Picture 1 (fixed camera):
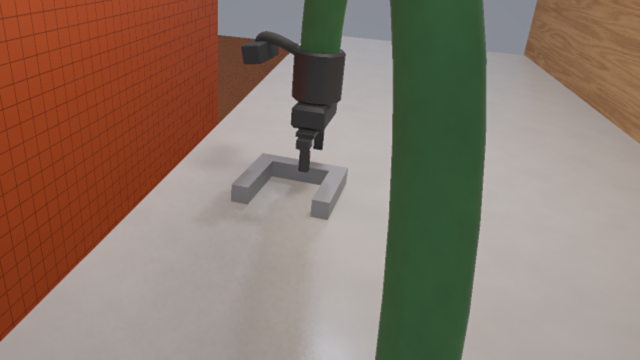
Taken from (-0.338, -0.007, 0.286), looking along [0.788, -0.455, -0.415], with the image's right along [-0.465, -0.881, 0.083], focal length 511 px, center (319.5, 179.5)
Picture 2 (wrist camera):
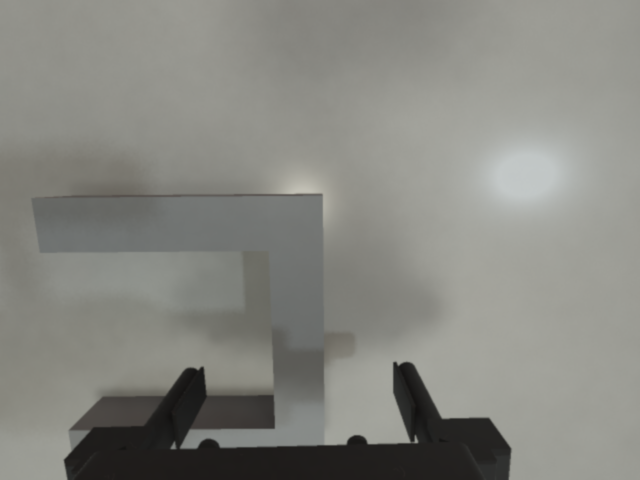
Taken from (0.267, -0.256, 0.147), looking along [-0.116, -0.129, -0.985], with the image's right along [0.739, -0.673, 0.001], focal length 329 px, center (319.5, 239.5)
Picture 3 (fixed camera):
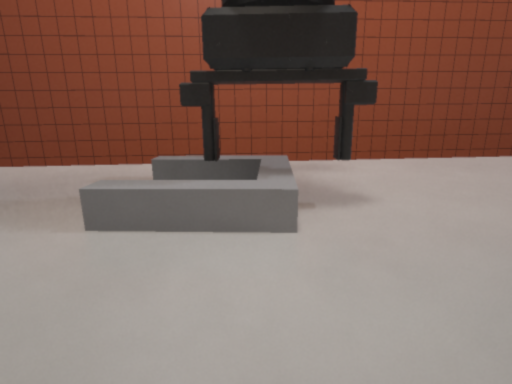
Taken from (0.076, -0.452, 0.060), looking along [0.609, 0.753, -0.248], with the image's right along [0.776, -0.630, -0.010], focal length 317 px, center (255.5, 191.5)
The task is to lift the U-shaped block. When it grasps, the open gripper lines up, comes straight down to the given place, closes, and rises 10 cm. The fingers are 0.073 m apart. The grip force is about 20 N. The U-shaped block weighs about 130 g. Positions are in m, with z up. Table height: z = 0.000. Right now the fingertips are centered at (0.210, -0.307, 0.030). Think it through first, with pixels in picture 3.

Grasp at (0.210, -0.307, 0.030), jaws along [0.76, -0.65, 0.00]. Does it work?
Open fingertips: (218, 159) and (335, 159)
Their height above the table: 0.030 m
Way in: clear.
Between the pads: nothing. They close 0.007 m short of it.
Answer: No
